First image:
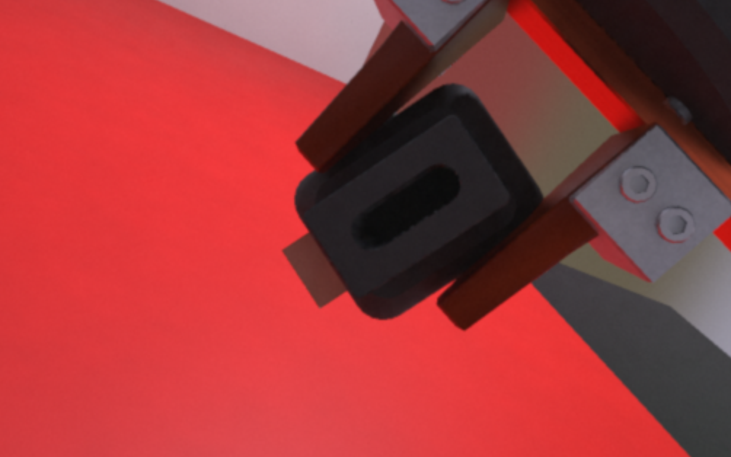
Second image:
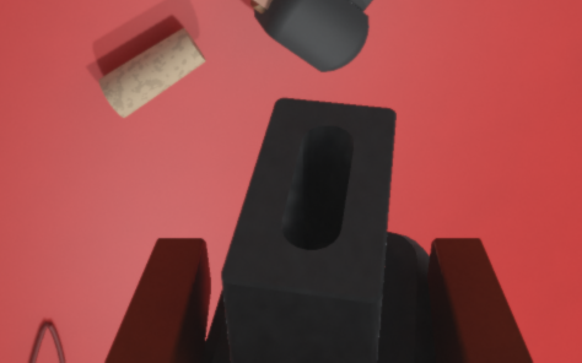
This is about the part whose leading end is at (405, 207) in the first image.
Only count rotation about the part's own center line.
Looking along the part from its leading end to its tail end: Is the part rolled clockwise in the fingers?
yes
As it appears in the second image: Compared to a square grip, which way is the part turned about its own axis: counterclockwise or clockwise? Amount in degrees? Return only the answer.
clockwise, 9°
